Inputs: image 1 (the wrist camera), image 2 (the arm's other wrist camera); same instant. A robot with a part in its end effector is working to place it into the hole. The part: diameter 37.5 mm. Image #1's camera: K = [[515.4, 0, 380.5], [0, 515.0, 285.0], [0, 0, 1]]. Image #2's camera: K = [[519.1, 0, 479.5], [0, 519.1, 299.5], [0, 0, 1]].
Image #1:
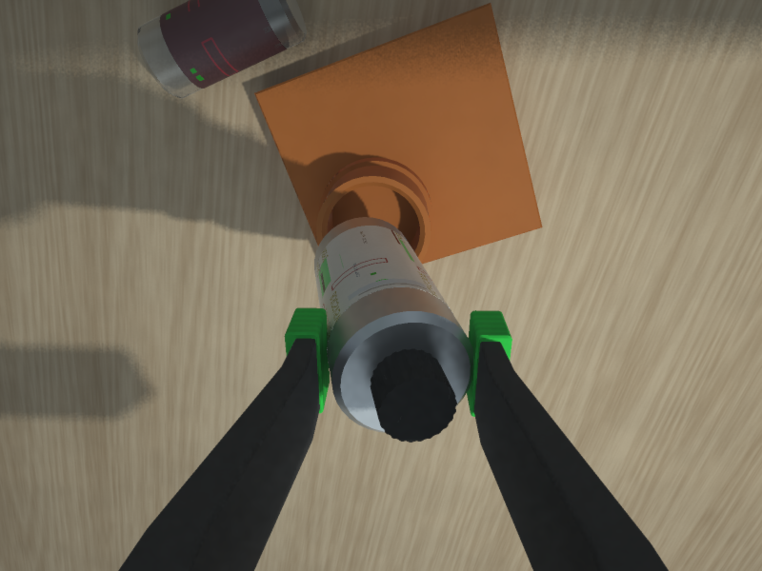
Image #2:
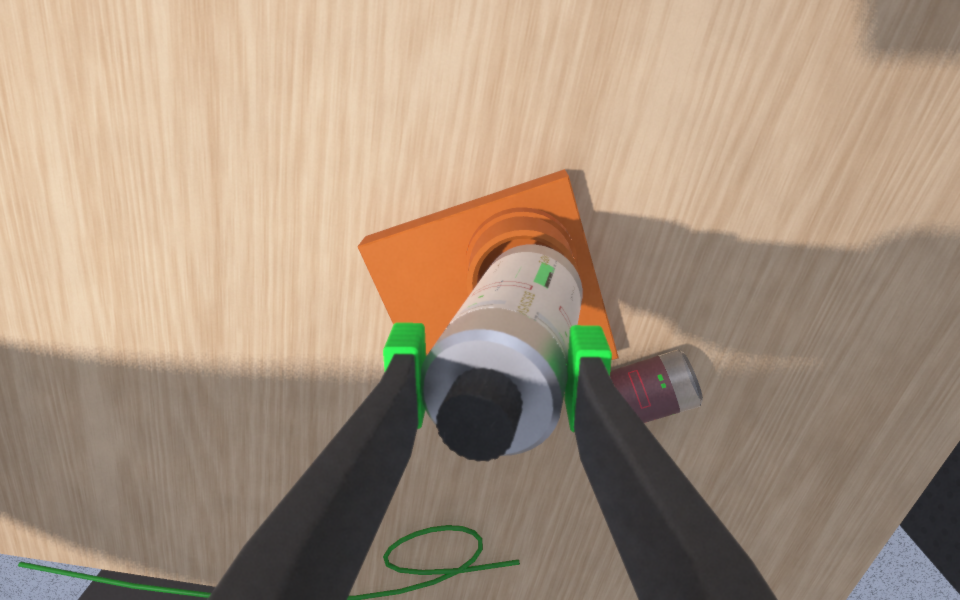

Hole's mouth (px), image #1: [373, 233]
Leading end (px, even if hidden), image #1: [362, 262]
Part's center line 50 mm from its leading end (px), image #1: [387, 327]
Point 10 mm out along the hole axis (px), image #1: [371, 241]
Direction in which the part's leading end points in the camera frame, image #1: [-0.18, -0.43, 0.89]
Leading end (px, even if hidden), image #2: [533, 290]
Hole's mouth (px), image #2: [522, 284]
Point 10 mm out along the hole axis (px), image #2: [523, 293]
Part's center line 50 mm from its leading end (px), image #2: [507, 350]
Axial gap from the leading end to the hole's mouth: 18.6 mm
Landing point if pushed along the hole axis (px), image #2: [530, 272]
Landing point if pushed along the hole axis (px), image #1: [365, 245]
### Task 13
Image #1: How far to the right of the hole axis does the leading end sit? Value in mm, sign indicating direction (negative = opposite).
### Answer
-2.1
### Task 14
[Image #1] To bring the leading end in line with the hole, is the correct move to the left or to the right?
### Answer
Right
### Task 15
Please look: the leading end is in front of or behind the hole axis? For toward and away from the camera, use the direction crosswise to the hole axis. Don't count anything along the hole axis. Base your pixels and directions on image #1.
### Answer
Behind
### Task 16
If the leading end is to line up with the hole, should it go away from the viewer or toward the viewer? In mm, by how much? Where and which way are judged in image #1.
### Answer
Toward, 5.9 mm
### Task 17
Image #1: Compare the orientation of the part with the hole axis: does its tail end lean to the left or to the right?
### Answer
Right
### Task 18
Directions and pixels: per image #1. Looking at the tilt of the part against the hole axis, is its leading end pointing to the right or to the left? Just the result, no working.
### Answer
Left
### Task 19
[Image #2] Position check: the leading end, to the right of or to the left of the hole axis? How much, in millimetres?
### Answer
Right, 3.9 mm
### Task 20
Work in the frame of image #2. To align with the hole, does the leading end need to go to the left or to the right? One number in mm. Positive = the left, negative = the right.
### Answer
3.9
